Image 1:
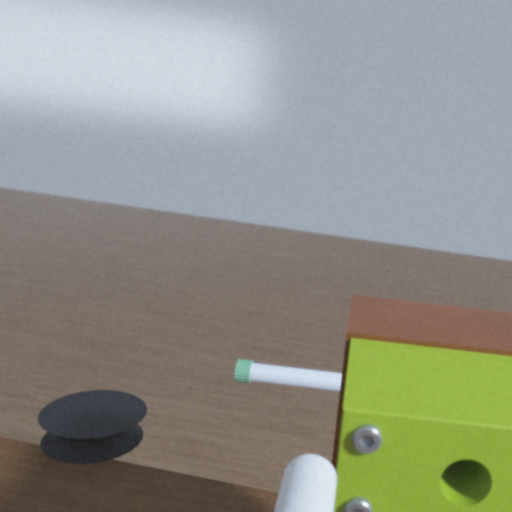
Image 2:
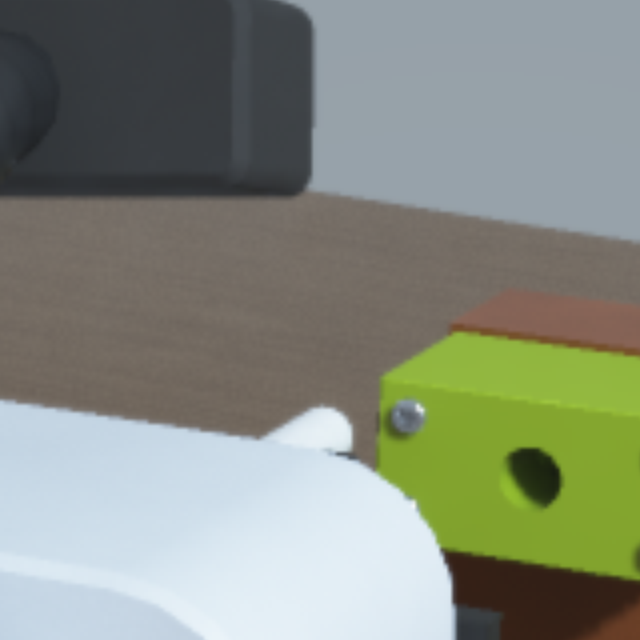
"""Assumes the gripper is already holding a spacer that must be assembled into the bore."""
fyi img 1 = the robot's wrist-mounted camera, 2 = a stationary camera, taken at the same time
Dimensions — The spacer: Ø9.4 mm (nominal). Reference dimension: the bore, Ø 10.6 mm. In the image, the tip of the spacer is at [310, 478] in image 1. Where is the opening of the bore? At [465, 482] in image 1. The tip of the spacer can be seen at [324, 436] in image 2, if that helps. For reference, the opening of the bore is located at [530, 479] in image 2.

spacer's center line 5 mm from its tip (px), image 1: [306, 495]
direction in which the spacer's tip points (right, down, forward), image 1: [0.01, -0.20, 0.98]
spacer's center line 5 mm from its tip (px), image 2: [313, 443]
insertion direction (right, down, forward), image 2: [0.31, -0.31, 0.90]
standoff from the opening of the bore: 13.1 mm
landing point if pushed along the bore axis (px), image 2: [352, 418]
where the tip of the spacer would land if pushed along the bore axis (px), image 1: [317, 440]
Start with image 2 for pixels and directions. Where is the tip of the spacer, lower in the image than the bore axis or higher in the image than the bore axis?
higher
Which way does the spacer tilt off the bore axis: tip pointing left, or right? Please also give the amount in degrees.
0 deg
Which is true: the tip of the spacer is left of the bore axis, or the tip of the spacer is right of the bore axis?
left
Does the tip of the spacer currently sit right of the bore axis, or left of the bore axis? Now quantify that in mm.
left, 30.3 mm
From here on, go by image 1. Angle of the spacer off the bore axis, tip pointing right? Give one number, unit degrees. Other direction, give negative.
0
